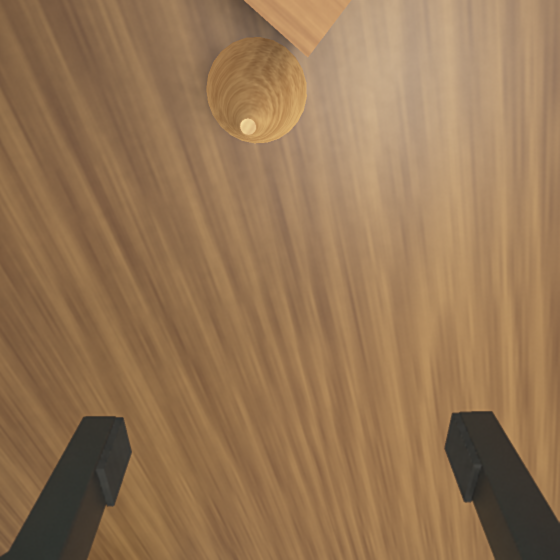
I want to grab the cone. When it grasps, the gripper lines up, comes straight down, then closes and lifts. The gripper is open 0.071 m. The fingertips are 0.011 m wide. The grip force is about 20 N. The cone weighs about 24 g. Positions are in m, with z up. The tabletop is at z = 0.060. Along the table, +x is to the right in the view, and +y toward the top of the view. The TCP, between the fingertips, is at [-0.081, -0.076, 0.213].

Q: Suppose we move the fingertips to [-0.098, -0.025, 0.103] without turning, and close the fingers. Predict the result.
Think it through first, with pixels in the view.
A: Open fingertips: [142, 104] and [336, 100]
Their height above the table: 0.043 m
Way in: clear.
The fingers overlap it by 0.023 m from their tips.
Width at the pads: 0.018 m
Once gripped, the pads press on it about 15° from head-on.
Weight: about 24 g
Center of mass: [254, 100], 0.003 m horizontally from the middle of where it's gripped
The pads can hold that.
Answer: It's held firmly, and lifts cleanly.

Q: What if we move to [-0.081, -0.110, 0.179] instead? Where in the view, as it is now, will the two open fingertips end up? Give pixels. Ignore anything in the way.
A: [174, 428] and [396, 425]

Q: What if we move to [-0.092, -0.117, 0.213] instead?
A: [111, 543] and [378, 540]

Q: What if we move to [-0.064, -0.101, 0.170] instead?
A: [229, 386] and [447, 383]

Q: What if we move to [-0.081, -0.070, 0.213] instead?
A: [124, 416] and [451, 412]

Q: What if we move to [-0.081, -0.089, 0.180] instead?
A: [167, 380] and [407, 377]

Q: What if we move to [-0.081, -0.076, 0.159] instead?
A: [173, 303] and [397, 300]
